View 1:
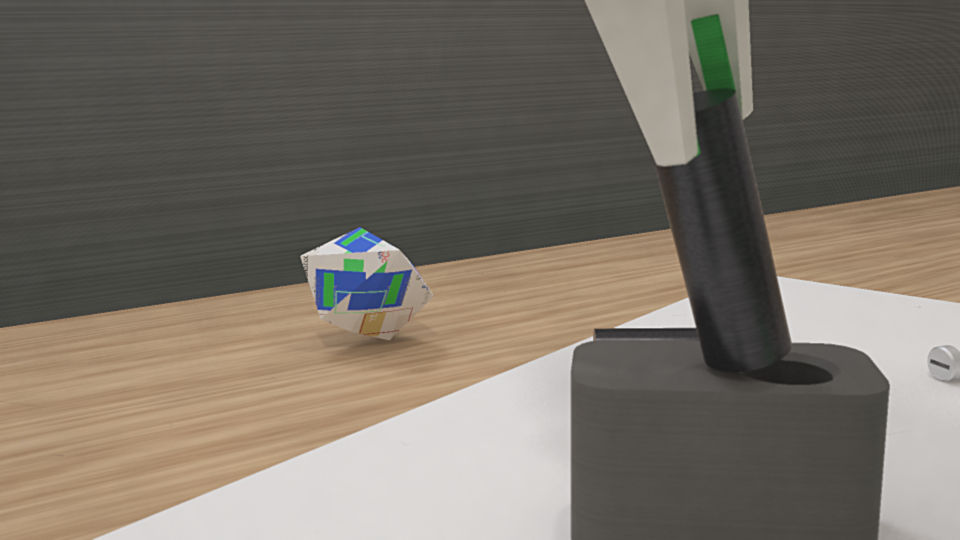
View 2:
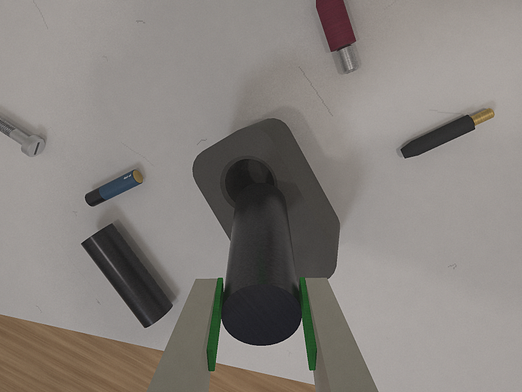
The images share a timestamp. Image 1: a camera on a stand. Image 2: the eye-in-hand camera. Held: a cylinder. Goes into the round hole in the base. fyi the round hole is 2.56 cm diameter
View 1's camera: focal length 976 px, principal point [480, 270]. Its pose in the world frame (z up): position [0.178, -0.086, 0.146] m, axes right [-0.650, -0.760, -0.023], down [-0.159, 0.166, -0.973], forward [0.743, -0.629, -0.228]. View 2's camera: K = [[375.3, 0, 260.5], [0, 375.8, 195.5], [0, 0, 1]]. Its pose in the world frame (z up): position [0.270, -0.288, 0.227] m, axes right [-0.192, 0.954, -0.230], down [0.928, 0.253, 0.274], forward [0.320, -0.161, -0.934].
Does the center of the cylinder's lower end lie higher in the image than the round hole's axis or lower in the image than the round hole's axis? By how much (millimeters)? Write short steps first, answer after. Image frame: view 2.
Tip at [260, 206], round hole at [248, 185]
Gap along the axis ≈ 5.5 mm
Pushed straight in, it lands at [263, 202]
Its miss has a component of 16.9 px toward the bottom of the picture
Scale that way ≈ 1.93 px/mm
Offset = 16.9 / 1.93 = 8.8 mm
So: Lower, 8.8 mm
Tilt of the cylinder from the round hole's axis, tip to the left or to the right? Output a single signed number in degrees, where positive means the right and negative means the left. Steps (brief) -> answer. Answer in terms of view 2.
Tip at [260, 206]
50 mm back along its center line: [261, 269]
If it were straight, that would be at [228, 247]
The difference has a component of 30.7 px to the right
At about 2.67 px/mm, that's 30.7 / 2.67 = 11.5 mm
Its tail end leans asin(11.5 / 50) = 13° that way, so its tip points to the left
So: -13
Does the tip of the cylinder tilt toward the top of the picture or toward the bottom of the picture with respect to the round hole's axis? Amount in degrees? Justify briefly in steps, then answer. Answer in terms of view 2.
Tip at [260, 206]
50 mm back along its center line: [261, 269]
If it were straight, that would be at [228, 247]
The difference has a component of 20.4 px toward the bottom of the picture
At about 2.51 px/mm, that's 20.4 / 2.51 = 8.1 mm
Its tail end leans asin(8.1 / 50) = 9° that way, so its tip points toward the top of the picture
So: Up, 9°
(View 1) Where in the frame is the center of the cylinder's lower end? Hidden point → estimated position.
[747, 351]
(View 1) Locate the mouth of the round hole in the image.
[786, 367]
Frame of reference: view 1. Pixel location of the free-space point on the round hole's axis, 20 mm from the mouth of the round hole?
[789, 300]
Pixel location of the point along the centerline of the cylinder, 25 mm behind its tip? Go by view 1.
[728, 271]
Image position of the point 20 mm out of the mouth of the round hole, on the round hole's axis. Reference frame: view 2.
[236, 196]
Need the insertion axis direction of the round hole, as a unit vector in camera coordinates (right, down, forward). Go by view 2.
[0.23, -0.27, 0.93]
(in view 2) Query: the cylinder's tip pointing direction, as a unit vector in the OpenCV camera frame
[0.00, -0.43, 0.90]
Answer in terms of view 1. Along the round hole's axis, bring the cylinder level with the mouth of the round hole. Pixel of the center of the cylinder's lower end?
[746, 369]
